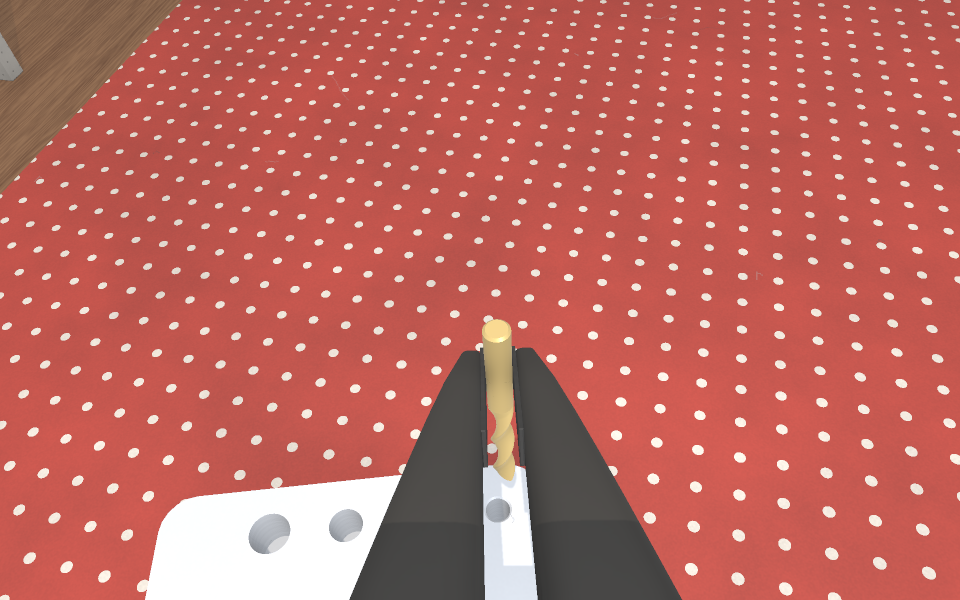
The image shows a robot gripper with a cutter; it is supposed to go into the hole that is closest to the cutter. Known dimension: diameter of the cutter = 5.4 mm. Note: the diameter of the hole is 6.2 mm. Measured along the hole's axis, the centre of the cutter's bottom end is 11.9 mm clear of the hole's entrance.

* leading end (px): (504, 472)
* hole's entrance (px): (497, 509)
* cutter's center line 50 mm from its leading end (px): (497, 355)
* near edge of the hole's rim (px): (498, 520)
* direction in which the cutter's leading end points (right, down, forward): [0.05, 0.64, 0.77]
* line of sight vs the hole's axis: 23.7°
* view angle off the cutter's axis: 26.3°
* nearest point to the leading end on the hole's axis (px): (496, 488)
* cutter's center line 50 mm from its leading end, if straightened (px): (497, 355)
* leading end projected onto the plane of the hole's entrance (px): (505, 493)

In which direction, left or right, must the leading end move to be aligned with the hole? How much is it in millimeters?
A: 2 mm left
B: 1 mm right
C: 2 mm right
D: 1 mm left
A

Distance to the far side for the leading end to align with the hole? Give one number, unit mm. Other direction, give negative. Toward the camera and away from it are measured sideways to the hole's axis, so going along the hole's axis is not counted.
-4
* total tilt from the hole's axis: 0.0°
